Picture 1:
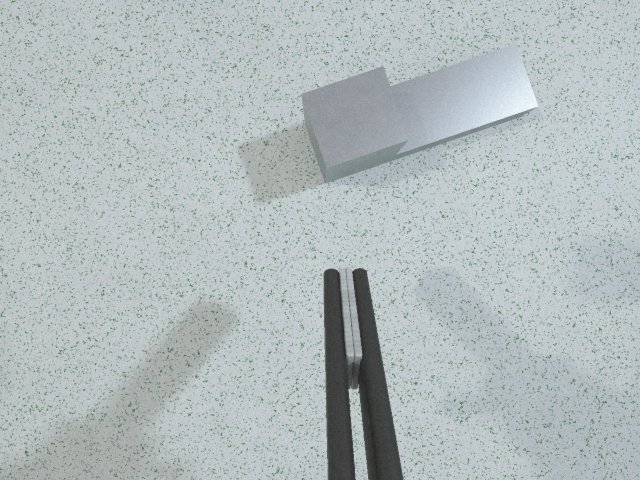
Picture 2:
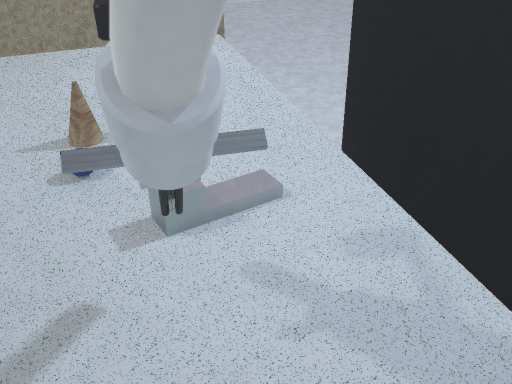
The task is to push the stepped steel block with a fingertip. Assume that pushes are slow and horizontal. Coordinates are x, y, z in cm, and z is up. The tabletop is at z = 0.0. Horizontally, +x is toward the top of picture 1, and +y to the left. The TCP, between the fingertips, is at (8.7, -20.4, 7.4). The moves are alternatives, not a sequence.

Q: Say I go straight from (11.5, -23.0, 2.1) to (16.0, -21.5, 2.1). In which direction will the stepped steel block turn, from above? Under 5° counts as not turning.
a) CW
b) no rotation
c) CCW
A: a

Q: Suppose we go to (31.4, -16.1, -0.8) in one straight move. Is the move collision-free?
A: No

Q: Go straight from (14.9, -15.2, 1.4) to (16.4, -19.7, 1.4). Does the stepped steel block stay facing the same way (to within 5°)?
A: Yes.

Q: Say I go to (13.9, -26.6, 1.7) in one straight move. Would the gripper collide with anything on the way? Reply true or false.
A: false

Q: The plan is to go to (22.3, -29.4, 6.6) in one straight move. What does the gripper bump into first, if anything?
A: Nothing
